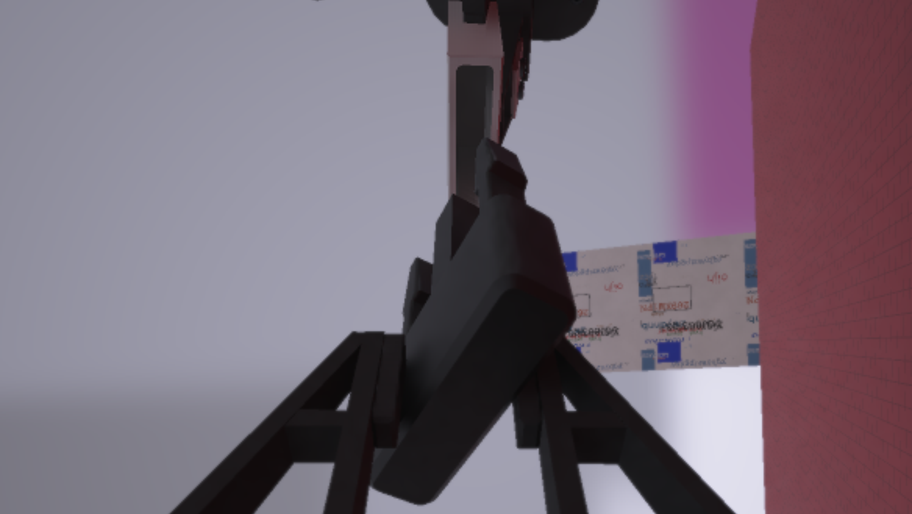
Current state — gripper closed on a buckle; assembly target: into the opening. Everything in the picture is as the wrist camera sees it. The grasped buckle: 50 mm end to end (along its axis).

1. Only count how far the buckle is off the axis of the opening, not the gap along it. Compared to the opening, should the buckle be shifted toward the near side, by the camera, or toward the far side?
Toward the far side, 1.3 mm.
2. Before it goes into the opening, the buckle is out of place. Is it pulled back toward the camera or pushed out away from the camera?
Pulled back
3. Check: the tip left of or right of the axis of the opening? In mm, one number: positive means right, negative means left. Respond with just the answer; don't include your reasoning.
-2.6
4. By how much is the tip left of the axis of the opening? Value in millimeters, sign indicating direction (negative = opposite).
2.6
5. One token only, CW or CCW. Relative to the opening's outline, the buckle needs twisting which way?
CCW
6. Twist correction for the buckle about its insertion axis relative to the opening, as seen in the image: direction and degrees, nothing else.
counterclockwise 28°
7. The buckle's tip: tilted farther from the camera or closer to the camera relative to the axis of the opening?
Farther
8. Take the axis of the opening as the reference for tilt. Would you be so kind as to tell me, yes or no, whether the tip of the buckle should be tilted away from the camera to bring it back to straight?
No
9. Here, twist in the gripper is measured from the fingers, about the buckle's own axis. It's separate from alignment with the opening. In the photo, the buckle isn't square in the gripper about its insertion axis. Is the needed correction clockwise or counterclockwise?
Counterclockwise
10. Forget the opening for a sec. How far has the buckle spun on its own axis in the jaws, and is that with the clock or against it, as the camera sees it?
28 degrees with the clock
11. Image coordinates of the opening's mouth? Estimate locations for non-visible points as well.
[473, 144]
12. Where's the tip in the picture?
[460, 215]
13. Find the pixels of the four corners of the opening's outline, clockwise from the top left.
[456, 64], [494, 65], [487, 211], [455, 211]
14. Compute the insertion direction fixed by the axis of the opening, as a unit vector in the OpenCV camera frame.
[-0.02, -0.73, 0.68]
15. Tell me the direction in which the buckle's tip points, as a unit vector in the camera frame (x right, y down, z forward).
[-0.02, -0.63, 0.78]
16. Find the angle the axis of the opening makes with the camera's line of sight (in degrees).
26°
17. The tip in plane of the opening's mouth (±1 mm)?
No
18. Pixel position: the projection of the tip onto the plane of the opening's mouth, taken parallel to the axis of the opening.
[460, 138]
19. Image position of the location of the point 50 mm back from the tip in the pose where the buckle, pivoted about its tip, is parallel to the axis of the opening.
[462, 455]
